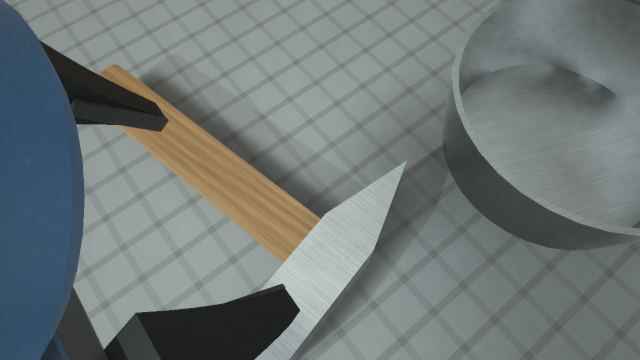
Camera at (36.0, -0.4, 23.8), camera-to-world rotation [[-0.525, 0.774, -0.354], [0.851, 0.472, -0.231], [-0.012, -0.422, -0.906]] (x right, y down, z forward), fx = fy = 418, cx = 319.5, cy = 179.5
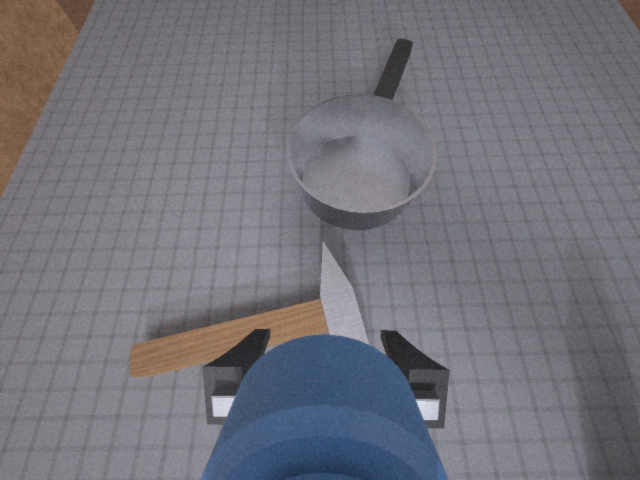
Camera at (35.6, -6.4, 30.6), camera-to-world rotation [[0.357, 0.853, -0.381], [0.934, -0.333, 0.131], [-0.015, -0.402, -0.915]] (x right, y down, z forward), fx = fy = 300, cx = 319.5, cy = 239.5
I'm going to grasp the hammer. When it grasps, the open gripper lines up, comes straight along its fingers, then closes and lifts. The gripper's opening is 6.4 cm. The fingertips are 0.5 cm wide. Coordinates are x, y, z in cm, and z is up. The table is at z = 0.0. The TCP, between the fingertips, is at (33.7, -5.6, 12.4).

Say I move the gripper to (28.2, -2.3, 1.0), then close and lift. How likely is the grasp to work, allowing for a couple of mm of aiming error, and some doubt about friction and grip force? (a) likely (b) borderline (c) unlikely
b
